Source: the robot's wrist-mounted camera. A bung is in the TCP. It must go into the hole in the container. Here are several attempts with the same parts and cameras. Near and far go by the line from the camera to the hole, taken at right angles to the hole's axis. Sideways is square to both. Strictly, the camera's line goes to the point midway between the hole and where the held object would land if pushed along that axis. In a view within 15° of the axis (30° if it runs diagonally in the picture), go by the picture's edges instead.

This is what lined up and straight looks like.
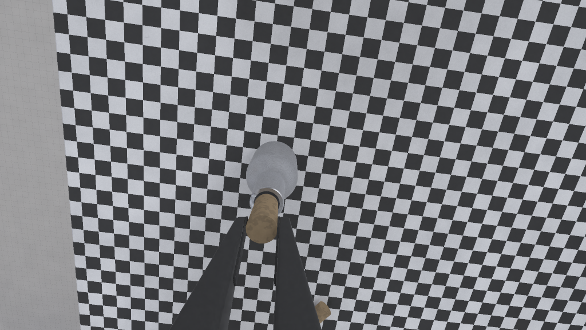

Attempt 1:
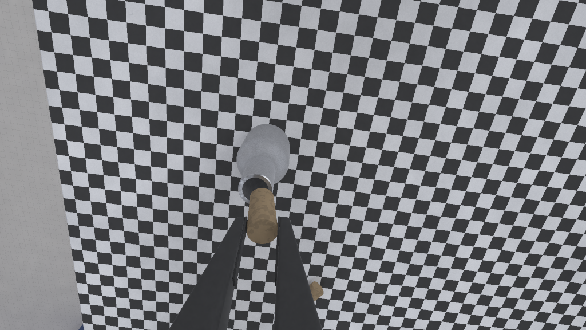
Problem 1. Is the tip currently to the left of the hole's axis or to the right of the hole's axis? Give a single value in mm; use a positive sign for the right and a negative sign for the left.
3.9
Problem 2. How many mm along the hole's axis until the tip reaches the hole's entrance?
2.7 mm

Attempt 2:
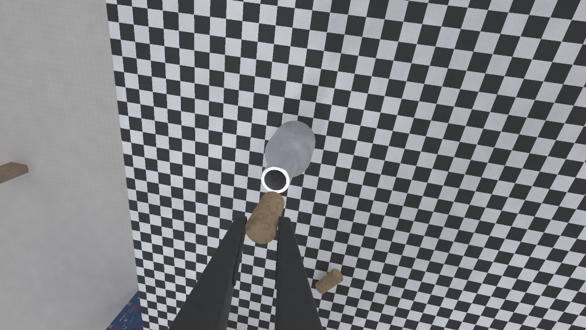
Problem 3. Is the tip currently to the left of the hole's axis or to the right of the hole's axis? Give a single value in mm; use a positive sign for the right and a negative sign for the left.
3.7
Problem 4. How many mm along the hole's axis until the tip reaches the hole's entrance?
24.8 mm

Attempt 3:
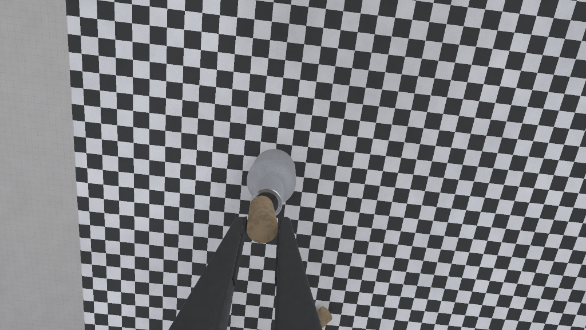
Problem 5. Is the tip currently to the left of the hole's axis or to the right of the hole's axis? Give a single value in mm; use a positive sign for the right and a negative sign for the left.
-1.9
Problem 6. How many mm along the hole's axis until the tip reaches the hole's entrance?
10.7 mm

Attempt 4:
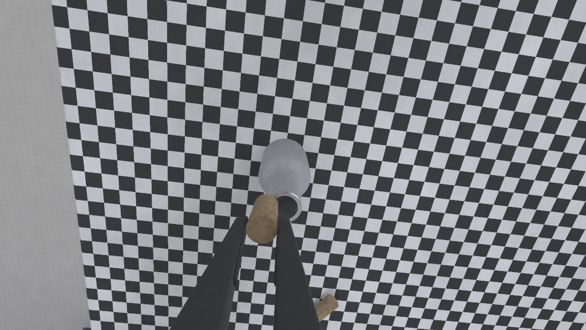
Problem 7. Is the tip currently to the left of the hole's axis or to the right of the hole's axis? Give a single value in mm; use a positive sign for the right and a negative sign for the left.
-9.1
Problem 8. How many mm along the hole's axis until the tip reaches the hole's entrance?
0.5 mm

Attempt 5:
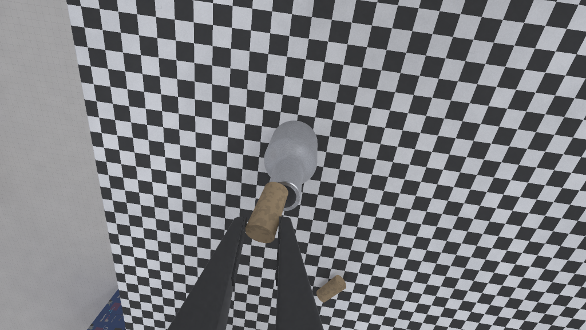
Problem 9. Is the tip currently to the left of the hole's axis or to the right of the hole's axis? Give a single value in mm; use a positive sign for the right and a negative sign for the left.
-3.8
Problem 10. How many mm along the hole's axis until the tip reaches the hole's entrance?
2.3 mm

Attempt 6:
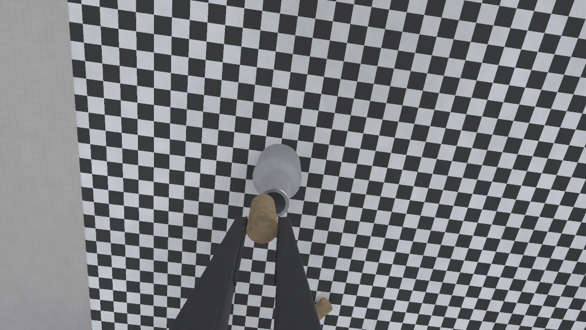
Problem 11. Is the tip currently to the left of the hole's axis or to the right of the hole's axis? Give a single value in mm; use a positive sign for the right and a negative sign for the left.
-5.1
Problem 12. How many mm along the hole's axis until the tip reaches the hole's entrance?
11.4 mm

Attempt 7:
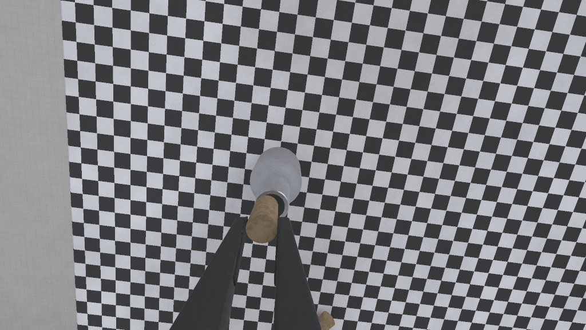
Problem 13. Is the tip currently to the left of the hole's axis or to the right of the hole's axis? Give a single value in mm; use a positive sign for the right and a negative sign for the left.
-2.5
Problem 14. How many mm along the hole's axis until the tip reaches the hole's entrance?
0.6 mm
